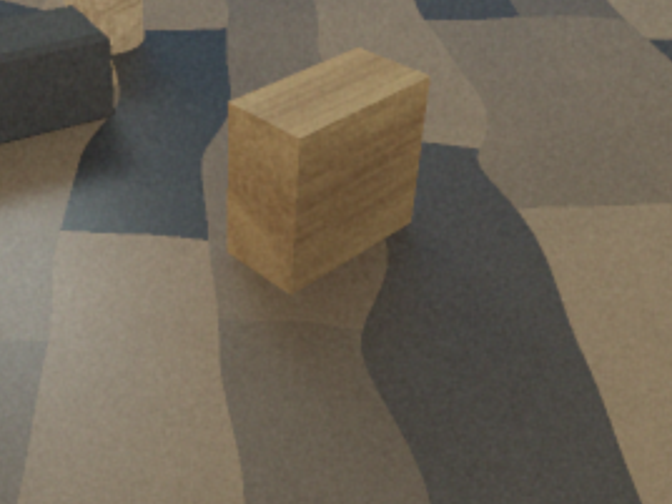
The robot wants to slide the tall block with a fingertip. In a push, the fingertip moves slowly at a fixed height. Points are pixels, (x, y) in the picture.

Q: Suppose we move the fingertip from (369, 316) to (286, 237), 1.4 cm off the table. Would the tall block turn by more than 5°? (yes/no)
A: yes
